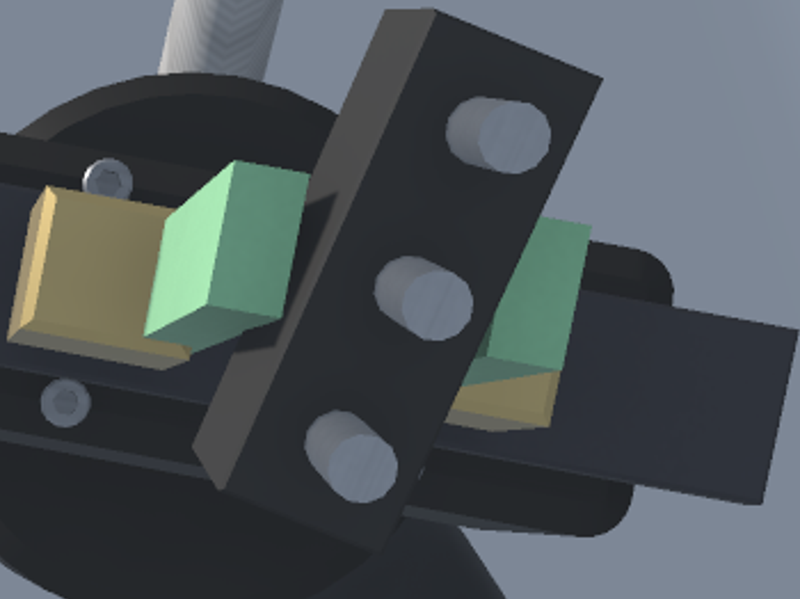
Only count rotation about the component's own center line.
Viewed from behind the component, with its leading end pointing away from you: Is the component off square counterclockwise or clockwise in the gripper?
counterclockwise

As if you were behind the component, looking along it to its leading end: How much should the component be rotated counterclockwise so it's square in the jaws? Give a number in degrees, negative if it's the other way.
-11.6

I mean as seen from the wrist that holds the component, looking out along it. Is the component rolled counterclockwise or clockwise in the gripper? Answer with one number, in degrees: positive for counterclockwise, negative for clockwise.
11.6

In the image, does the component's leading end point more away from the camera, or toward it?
toward
